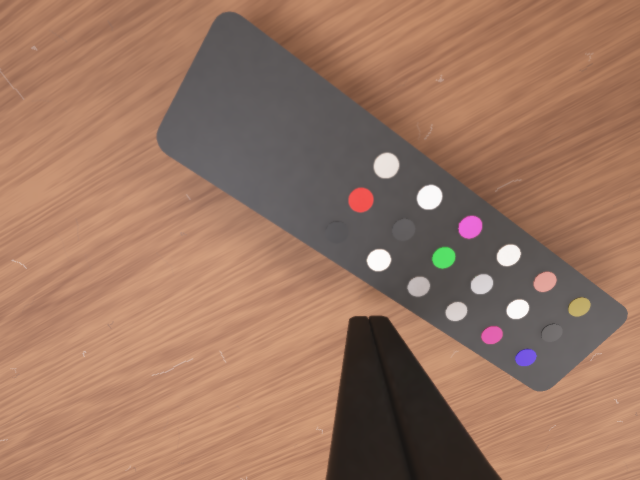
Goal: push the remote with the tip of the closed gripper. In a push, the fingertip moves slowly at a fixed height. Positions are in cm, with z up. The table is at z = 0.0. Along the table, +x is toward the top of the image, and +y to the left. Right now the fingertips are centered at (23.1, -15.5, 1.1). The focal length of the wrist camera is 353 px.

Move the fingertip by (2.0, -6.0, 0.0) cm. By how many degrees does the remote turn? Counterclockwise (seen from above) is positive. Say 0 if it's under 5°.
25
